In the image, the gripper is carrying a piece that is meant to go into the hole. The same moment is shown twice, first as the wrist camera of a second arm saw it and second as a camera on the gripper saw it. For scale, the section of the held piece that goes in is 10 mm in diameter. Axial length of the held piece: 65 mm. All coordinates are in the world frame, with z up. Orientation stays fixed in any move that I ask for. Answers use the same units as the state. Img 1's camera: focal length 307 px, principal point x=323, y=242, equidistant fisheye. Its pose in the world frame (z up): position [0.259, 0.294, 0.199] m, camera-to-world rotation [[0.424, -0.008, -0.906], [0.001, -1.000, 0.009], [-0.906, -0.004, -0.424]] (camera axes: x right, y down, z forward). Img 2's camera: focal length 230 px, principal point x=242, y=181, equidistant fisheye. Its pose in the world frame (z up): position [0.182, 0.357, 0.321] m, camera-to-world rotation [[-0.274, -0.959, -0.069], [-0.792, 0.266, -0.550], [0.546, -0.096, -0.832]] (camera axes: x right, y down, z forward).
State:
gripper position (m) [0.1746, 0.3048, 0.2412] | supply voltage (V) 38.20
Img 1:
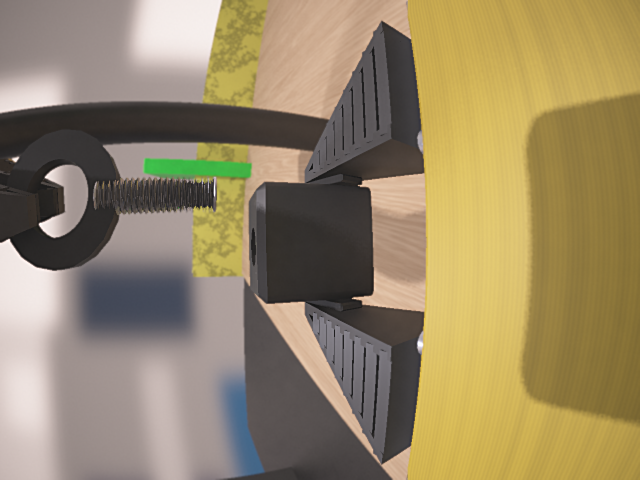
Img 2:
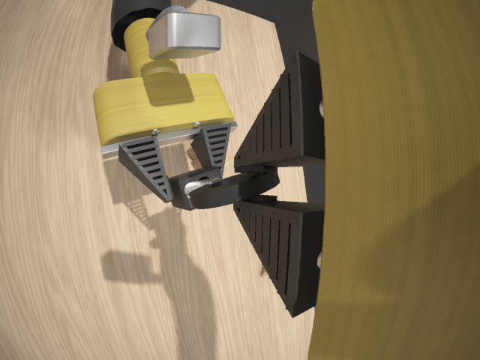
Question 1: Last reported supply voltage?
38.20 V
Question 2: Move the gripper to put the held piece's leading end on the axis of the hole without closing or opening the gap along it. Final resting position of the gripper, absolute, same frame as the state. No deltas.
[0.1744, 0.2905, 0.2409]
